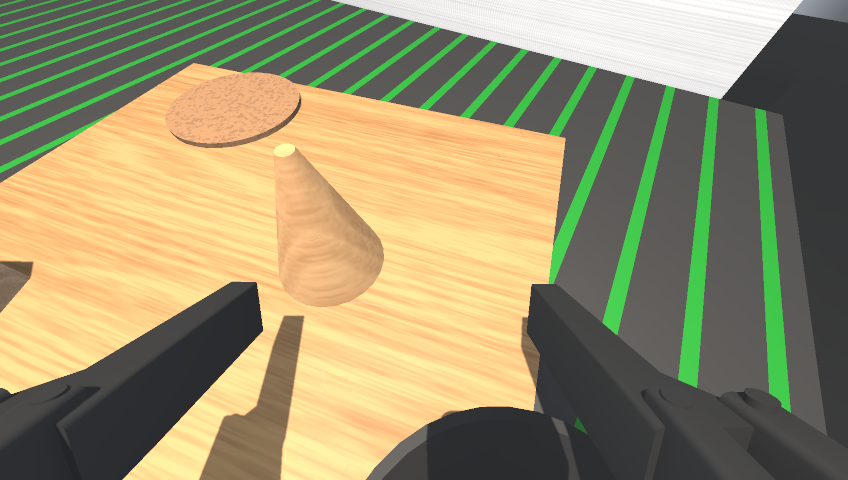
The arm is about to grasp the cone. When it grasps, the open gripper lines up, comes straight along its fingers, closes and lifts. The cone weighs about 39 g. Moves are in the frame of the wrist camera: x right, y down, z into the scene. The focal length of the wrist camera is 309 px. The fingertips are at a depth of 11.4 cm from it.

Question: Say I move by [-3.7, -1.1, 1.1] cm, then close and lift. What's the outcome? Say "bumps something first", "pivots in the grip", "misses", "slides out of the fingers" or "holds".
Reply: misses

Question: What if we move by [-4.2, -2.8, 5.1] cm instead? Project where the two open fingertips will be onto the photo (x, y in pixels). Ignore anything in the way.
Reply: [231, 233] and [417, 235]

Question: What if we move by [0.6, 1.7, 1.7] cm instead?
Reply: [295, 338] and [529, 339]

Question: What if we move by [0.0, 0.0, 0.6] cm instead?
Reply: [268, 304] and [523, 305]

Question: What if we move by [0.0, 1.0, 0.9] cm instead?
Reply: [272, 326] and [521, 328]

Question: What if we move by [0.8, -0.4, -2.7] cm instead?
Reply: [236, 315] and [588, 317]

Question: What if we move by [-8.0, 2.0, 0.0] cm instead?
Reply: [43, 362] and [313, 363]
